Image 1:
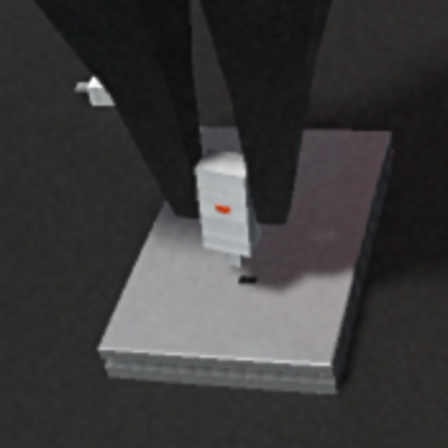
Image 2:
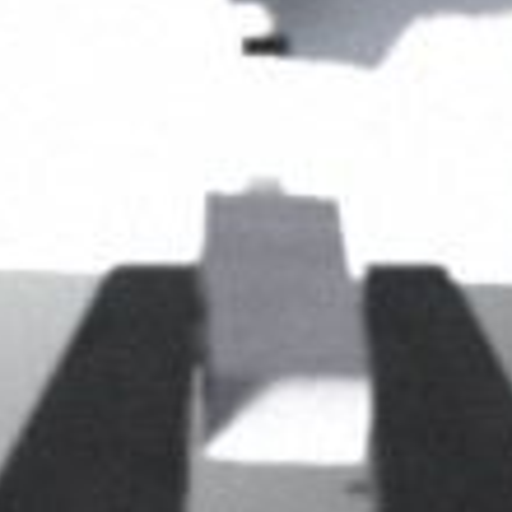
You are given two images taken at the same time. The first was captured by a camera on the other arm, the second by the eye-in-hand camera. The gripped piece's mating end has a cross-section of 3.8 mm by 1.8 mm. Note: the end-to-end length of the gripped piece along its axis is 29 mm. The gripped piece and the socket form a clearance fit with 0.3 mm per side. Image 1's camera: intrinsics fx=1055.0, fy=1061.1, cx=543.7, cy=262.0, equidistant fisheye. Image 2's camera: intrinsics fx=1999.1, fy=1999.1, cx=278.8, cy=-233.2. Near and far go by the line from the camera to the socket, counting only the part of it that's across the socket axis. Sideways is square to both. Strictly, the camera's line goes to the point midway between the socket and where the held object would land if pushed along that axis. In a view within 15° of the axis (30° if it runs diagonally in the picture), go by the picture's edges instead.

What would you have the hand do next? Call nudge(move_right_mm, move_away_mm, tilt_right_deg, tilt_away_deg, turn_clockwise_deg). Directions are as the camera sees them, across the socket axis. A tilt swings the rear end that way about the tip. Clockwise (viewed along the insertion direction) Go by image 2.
nudge(-1.0, -5.8, -6, 2, -6)

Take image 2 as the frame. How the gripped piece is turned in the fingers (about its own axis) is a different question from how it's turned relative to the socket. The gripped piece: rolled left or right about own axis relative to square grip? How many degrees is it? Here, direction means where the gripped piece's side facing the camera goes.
Unclear from this view: probably between 20° left and 10° right. I'd look again from closer, or from another side.
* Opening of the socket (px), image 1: (247, 280)
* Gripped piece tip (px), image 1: (234, 262)
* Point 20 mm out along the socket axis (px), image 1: (232, 216)
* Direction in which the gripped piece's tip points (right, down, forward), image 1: [-0.13, 0.73, 0.67]
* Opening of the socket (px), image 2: (264, 47)
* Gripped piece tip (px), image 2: (262, 181)
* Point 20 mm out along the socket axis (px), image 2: (250, 185)
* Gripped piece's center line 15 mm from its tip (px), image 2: (274, 295)
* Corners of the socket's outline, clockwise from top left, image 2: (239, 35), (289, 36), (289, 58), (239, 57)
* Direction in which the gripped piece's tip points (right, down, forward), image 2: [-0.07, -0.39, 0.92]
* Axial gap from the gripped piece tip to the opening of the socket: 11.3 mm
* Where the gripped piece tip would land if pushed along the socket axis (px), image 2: (269, 104)
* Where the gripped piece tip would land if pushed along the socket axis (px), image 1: (243, 297)
